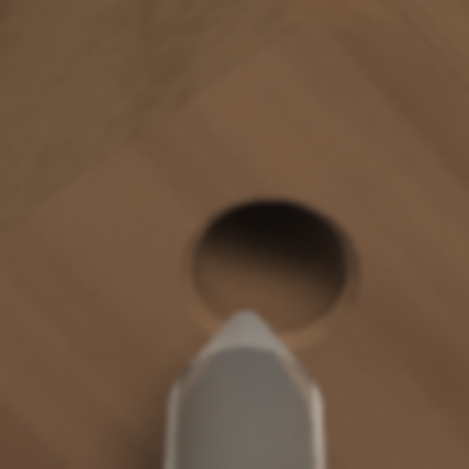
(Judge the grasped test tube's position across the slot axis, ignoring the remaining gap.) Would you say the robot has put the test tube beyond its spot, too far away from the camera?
Yes

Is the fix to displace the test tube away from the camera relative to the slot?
No

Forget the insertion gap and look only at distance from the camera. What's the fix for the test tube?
Move it toward the camera.

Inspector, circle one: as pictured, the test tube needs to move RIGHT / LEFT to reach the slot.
Right

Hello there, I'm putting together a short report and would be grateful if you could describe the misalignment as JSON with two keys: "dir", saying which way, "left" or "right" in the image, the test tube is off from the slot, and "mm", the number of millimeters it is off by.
{"dir": "left", "mm": 1}

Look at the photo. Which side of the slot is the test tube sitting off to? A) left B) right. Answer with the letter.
A
